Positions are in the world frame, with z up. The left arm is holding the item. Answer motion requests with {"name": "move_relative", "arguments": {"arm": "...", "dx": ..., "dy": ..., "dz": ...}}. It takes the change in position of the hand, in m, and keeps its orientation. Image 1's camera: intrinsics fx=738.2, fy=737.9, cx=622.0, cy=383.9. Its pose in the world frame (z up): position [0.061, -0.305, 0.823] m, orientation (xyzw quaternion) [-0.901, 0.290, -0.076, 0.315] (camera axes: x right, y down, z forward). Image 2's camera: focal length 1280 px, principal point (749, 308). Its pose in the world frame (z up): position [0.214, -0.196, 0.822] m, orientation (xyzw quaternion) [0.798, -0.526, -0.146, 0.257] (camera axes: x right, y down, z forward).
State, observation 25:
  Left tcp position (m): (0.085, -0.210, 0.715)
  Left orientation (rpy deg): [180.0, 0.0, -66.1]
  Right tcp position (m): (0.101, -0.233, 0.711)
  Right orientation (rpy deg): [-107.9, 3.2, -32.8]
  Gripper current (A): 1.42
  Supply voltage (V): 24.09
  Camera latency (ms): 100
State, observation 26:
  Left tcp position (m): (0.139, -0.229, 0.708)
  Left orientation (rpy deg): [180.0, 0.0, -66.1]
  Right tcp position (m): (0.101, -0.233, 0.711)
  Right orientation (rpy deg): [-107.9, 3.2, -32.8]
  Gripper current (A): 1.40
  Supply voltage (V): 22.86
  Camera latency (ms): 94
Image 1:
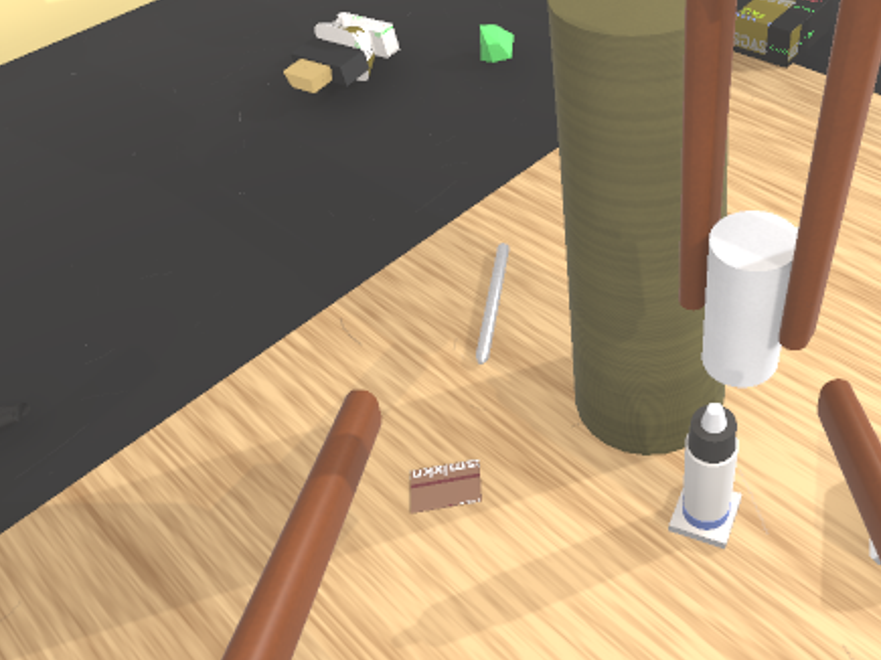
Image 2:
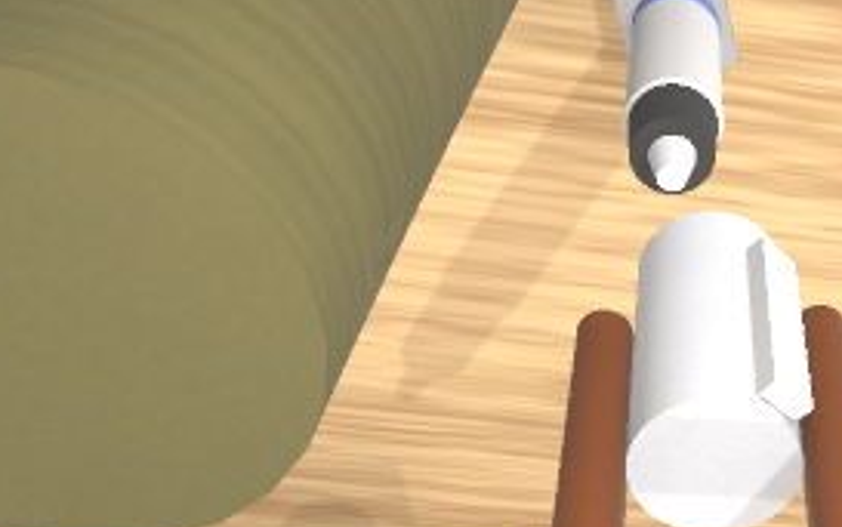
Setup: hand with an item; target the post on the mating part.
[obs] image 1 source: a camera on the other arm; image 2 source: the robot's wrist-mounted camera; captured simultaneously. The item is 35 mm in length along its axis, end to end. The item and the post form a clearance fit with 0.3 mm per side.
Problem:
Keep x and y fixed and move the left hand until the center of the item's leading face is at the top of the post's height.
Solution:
{"name": "move_relative", "arguments": {"arm": "left", "dx": 0.000, "dy": 0.000, "dz": -0.023}}
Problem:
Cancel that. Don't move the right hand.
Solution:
{"name": "move_relative", "arguments": {"arm": "right", "dx": 0.000, "dy": 0.000, "dz": 0.000}}
